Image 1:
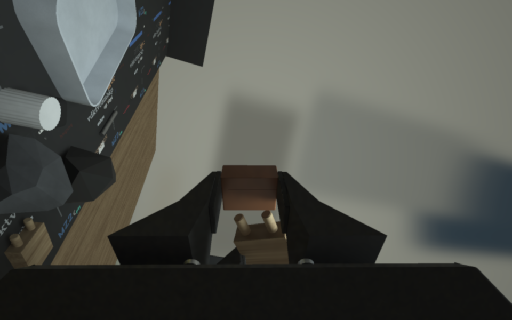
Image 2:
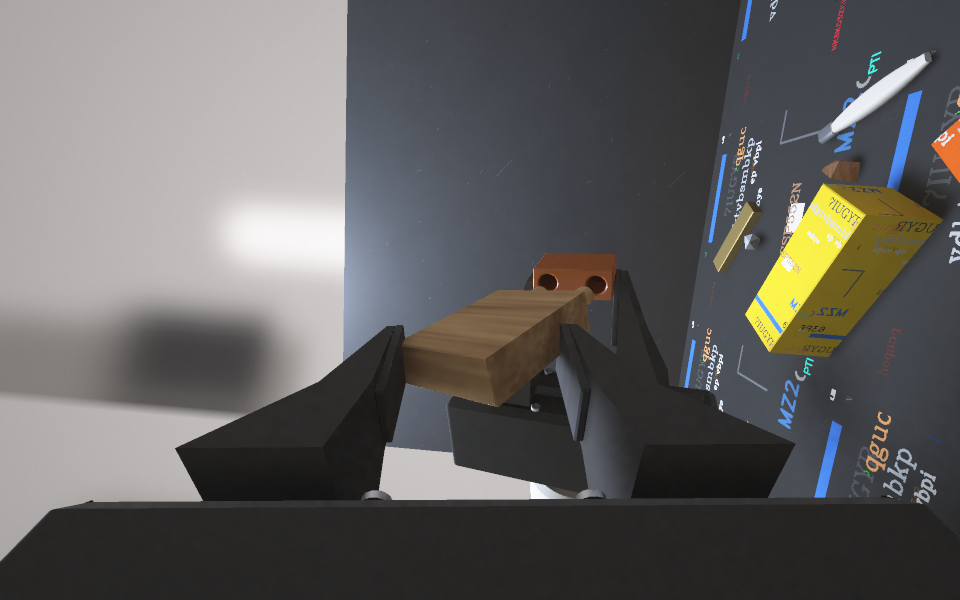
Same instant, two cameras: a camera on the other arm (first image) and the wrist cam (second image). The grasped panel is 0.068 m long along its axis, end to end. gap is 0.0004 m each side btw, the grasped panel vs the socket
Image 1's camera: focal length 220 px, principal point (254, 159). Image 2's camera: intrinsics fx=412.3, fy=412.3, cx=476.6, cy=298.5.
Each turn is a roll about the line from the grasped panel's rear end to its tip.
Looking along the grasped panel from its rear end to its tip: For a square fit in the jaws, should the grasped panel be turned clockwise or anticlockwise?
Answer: clockwise
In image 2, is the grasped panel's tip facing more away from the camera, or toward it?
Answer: away
